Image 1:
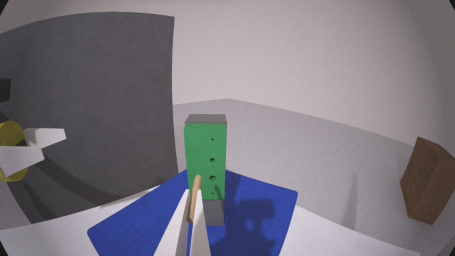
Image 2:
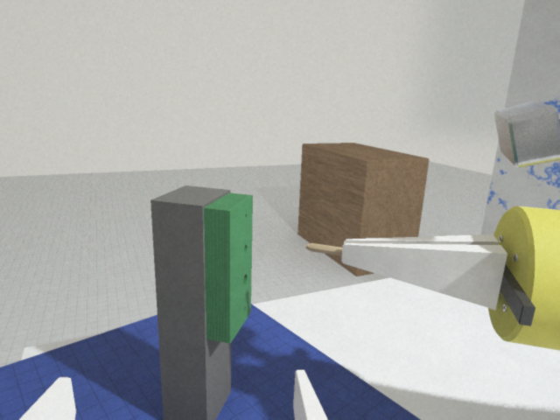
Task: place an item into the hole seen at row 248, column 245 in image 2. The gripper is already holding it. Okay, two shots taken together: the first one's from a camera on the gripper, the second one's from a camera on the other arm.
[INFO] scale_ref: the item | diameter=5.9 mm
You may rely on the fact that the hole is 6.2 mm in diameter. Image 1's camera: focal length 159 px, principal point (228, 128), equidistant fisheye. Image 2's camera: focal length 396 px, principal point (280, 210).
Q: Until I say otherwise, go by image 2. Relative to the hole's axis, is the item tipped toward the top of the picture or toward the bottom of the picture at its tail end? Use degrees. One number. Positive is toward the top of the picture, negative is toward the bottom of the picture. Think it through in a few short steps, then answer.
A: Tip at (306, 246)
20 mm back along its center line: (334, 250)
If it were straight, that would be at (334, 250)
The difference has a component of 0.5 px toward the bottom of the picture
At about 1.43 px/mm, that's 0.5 / 1.43 = 0.3 mm
Its tail end leans asin(0.3 / 20) = 1° that way, so its tip points toward the top of the picture
So: -1
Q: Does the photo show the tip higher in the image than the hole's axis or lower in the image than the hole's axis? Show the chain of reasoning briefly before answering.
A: Tip at (306, 246), hole at (245, 248)
Gap along the axis ≈ 50.3 mm
Pushed straight in, it lands at (240, 237)
Its miss has a component of 9.9 px toward the top of the picture
Scale that way ≈ 1.31 px/mm
Offset = 9.9 / 1.31 = 7.6 mm
So: higher
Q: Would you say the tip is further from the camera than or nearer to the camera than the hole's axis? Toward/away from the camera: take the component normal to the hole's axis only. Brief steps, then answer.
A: Image 2: tip at (306, 246), hole at (245, 248)
Image 1: tip at (198, 176), hole at (212, 160)
Let g be the gap along the axis, d the offset away from image 2's camera, and s the offset downward in image 2
s ≈ -7.5 mm
In image 2 it looks 42.7 mm out along the axis: 0.95 g + 0.31 d = 42.7
In image 1 it looks -12.0 mm across the axis (right is positive): 0.93 d - 0.37 s = -12.0
Solving: g = 50.1 mm, d = -15.9 mm
So: nearer
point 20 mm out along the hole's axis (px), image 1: (212, 169)
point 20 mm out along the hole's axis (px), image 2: (270, 251)
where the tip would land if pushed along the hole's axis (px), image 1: (202, 150)
